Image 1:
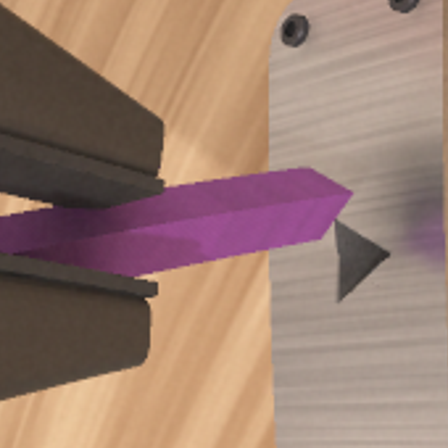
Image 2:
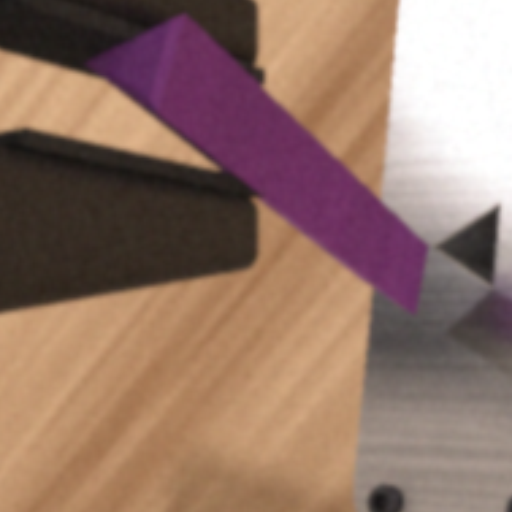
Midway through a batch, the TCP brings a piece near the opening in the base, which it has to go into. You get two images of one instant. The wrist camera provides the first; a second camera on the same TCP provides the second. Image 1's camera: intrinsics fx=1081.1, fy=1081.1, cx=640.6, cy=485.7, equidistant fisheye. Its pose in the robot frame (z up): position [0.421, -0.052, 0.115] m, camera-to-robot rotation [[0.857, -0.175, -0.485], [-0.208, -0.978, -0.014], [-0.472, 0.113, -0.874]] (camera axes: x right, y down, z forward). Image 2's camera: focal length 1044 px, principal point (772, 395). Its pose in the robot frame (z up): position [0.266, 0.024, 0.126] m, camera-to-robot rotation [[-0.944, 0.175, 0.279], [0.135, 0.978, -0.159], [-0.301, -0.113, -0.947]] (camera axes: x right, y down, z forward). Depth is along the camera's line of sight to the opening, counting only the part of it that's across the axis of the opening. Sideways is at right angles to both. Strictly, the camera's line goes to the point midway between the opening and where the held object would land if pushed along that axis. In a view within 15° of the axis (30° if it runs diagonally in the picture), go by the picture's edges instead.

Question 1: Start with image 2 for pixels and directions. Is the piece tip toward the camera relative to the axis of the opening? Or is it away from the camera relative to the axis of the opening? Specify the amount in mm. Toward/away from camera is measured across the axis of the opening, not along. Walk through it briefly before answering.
Image 2: tip at (404, 282), opening at (474, 245)
Image 1: tip at (331, 199), opening at (354, 258)
Let g be the gap along the axis, d the offset away from image 2's camera, and s the offset downward in image 2
s ≈ 7.2 mm
In image 2 it looks 5.7 mm out along the axis: 0.59 g + 0.8 d - 0.04 s = 5.7
In image 1 it looks 3.4 mm out along the axis: 0.69 g - 0.71 d - 0.12 s = 3.4
Solving: g = 7.9 mm, d = 1.7 mm
=> away, 1.7 mm
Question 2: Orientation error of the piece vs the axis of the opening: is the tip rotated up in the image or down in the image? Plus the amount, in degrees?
down, 13 degrees
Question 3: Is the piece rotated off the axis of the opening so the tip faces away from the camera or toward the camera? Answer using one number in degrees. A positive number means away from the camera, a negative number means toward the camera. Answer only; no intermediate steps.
5
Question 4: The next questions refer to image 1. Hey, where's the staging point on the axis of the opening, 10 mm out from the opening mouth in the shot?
(296, 254)
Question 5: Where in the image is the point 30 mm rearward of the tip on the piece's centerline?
(102, 238)
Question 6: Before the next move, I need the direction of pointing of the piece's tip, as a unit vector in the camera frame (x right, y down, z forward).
[0.58, -0.29, 0.76]
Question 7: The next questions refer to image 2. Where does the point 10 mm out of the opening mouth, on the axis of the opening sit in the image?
(425, 224)
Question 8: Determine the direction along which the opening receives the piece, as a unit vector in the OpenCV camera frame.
[0.30, 0.11, 0.95]
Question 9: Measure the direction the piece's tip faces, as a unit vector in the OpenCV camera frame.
[0.14, 0.29, 0.95]
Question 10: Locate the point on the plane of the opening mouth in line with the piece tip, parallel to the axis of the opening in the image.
(443, 295)
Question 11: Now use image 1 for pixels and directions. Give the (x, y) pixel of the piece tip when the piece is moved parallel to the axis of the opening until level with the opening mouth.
(375, 205)
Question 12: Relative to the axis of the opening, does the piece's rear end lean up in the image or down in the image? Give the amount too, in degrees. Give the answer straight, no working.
down, 12 degrees
